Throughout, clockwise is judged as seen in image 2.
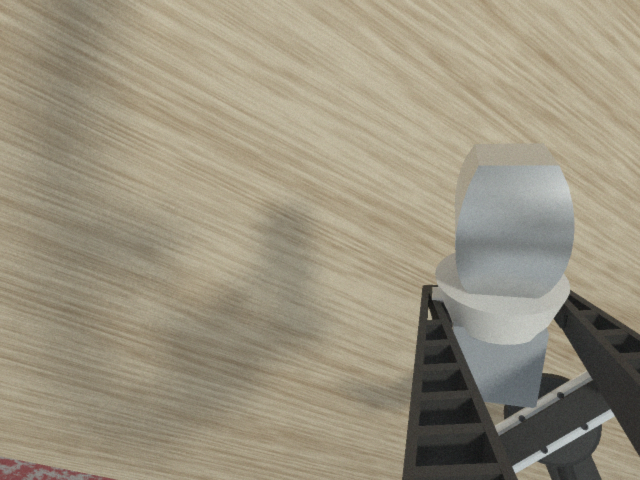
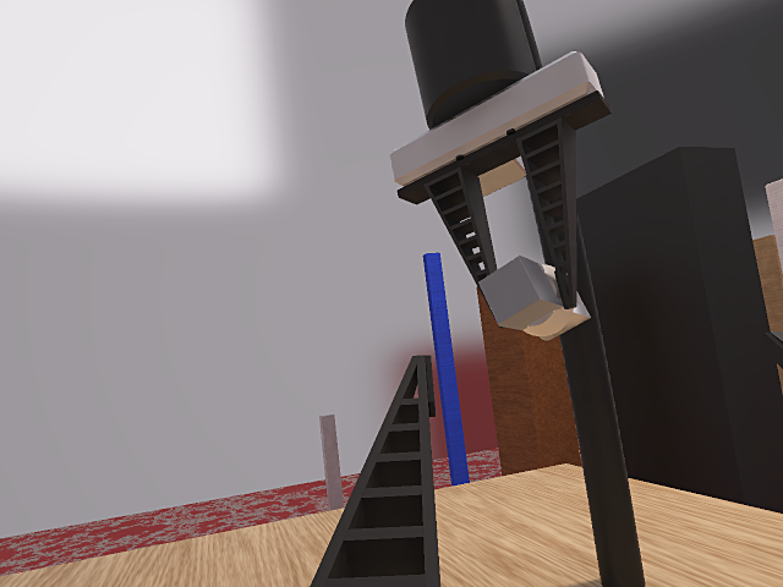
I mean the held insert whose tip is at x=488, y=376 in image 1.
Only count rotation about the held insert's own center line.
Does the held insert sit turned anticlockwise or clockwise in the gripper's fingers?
anticlockwise
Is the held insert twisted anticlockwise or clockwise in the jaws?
anticlockwise
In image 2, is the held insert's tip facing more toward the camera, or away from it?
toward
